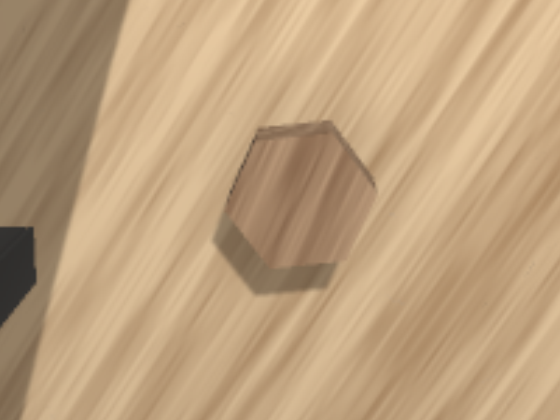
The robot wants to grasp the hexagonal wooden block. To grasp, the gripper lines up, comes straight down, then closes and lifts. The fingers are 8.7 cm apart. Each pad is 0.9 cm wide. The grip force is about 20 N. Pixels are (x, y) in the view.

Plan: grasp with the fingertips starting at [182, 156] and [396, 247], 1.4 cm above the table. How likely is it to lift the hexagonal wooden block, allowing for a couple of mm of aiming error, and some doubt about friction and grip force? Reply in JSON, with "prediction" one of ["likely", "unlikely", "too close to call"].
{"prediction": "likely"}
